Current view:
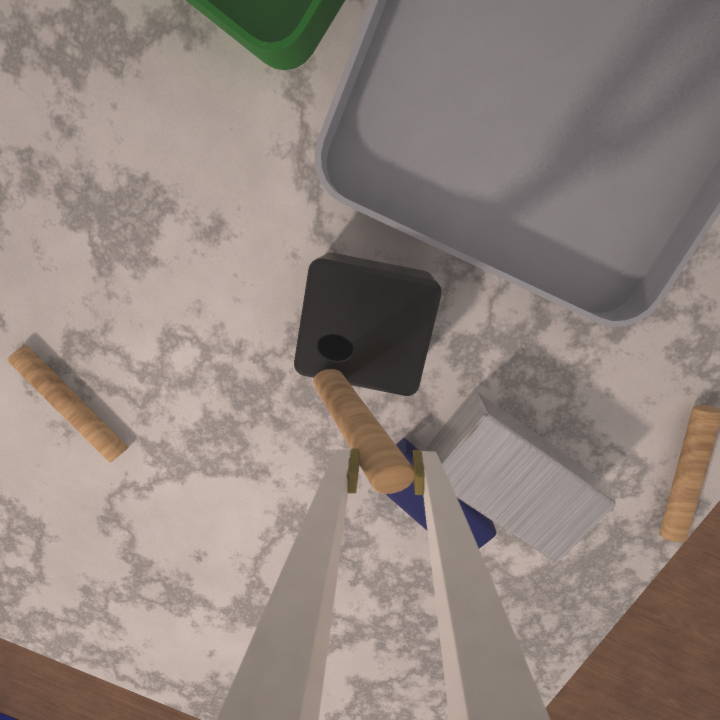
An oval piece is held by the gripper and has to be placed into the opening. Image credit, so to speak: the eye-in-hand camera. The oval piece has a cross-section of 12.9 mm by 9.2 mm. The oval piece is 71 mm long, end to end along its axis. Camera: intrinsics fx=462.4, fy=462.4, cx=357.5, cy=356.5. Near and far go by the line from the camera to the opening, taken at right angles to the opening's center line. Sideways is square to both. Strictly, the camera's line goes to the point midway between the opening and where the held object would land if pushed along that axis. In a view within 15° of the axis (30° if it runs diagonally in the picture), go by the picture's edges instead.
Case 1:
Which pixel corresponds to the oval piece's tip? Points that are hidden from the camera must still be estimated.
(328, 379)

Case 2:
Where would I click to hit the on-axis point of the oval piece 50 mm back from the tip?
(368, 440)

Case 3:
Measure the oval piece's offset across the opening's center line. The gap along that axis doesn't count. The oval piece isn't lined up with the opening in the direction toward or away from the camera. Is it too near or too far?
Too far

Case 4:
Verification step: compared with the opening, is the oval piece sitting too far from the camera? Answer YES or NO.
YES

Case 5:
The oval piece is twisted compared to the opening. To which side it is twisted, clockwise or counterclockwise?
Counterclockwise

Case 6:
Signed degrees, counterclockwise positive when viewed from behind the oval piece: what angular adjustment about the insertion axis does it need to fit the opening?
-11

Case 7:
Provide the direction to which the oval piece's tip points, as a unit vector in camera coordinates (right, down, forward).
[-0.31, -0.34, 0.89]

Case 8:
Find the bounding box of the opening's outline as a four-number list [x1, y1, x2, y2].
[317, 335, 352, 361]

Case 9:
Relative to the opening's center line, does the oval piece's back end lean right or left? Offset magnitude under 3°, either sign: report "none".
Right

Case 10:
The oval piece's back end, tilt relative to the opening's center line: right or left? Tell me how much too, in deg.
Right, 22°

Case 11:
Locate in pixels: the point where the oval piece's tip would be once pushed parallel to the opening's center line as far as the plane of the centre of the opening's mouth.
(329, 376)

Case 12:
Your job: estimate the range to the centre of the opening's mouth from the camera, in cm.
18.7 cm

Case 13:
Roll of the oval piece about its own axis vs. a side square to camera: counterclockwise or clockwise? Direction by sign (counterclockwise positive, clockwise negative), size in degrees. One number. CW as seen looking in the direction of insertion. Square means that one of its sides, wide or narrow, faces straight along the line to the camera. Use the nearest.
-29

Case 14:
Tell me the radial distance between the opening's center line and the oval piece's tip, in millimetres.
13 mm
